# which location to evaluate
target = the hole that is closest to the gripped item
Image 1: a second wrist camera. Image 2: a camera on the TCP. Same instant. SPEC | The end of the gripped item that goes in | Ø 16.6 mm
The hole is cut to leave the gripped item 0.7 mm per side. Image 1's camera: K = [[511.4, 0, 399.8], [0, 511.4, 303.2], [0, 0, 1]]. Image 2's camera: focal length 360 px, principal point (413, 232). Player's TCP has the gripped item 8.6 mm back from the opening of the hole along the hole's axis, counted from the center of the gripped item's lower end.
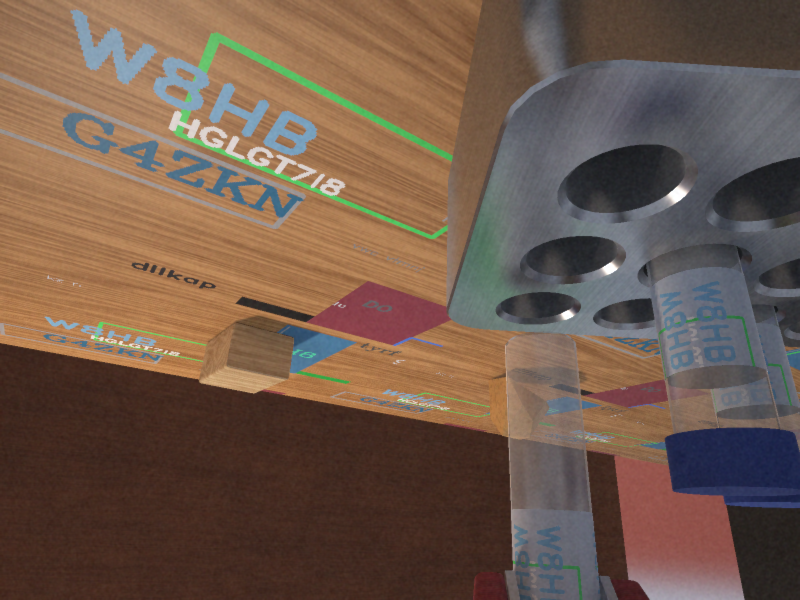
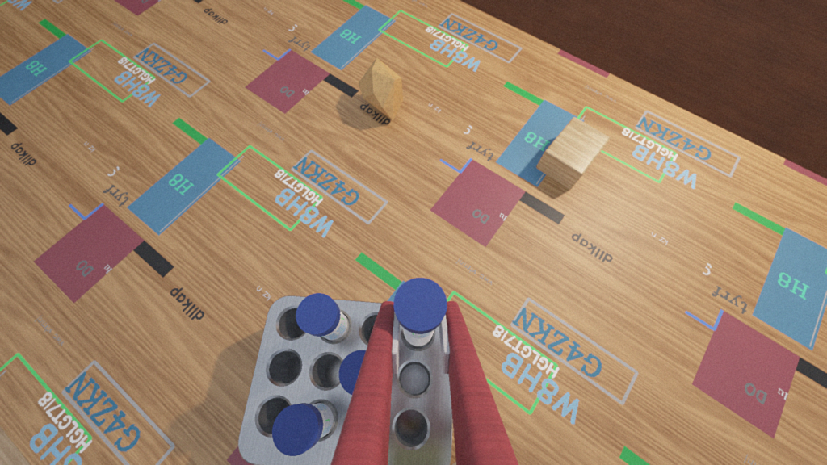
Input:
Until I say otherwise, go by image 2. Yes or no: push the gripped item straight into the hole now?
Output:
Yes. It's lined up and straight, so push it straight in.
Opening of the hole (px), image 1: (537, 309)
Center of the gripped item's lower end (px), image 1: (539, 342)
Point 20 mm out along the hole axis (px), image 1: (542, 388)
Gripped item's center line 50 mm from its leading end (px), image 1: (554, 574)
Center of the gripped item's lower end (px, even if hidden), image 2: (418, 331)
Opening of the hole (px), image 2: (418, 333)
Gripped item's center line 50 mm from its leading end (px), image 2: (419, 316)
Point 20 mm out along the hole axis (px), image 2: (418, 328)
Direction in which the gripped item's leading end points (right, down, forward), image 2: [0.00, 0.39, 0.92]
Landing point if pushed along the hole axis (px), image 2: (418, 333)
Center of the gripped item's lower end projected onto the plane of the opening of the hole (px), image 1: (537, 309)
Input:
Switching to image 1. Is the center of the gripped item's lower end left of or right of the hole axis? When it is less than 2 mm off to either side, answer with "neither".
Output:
neither
